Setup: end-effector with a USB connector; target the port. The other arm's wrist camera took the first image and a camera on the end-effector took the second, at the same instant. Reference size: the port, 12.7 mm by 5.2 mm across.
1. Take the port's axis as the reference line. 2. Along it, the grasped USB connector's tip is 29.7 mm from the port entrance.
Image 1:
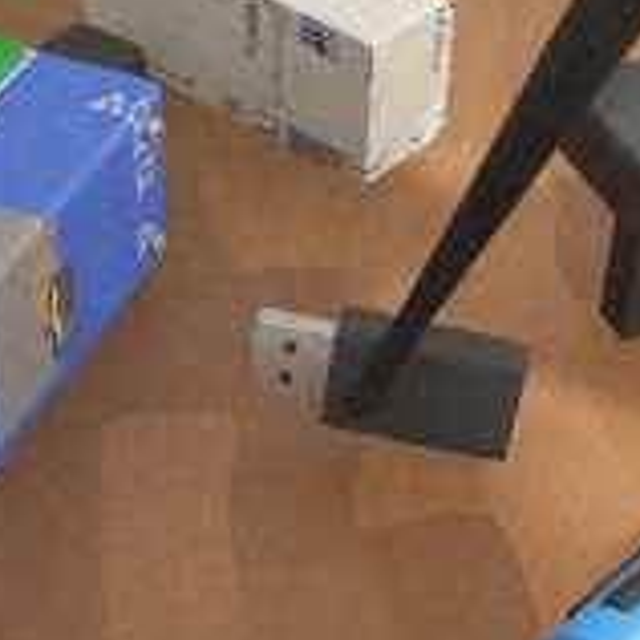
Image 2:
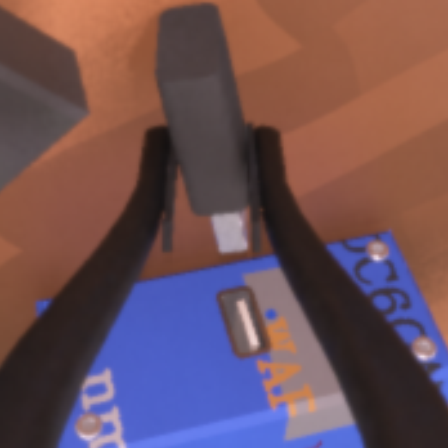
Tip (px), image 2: (233, 223)
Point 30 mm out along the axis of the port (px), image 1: (244, 364)
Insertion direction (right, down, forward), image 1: [-0.93, -0.28, 0.23]
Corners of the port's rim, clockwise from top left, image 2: (220, 295), (247, 289), (266, 347), (239, 354)

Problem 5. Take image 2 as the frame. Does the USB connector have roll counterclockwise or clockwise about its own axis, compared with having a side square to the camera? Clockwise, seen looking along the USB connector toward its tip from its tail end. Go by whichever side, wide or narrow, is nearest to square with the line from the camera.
Clockwise
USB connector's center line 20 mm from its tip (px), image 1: (383, 375)

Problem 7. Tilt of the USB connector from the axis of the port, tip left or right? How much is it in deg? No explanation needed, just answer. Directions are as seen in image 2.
13.1° right

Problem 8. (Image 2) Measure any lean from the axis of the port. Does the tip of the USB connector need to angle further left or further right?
Further left
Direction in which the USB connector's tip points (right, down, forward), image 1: [-0.98, -0.21, 0.02]
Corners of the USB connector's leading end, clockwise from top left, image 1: (261, 305), (249, 376), (244, 389), (256, 318)

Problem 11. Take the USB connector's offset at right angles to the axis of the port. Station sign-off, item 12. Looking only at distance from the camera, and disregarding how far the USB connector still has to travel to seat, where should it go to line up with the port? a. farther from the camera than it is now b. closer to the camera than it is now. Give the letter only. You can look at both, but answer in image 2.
a

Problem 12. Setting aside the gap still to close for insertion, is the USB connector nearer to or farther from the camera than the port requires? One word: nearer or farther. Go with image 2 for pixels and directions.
nearer
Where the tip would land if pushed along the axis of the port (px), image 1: (74, 296)
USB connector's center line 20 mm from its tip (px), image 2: (212, 139)
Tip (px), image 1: (252, 347)
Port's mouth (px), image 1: (62, 311)
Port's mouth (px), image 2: (243, 321)
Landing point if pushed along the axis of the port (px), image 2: (223, 325)

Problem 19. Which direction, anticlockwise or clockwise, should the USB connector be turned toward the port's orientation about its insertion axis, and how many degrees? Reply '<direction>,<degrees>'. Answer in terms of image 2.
anticlockwise,14.8

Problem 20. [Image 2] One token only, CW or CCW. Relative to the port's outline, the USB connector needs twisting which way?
CCW

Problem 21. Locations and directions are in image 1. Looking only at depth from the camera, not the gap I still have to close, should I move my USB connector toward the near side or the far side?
Toward the near side.

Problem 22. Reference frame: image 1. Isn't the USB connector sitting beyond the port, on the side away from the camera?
Yes

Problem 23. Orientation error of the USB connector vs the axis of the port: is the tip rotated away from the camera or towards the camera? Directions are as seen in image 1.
Towards

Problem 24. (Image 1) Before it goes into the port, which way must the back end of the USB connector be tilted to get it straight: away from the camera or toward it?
The back end must be tilted 12.4° toward the camera.
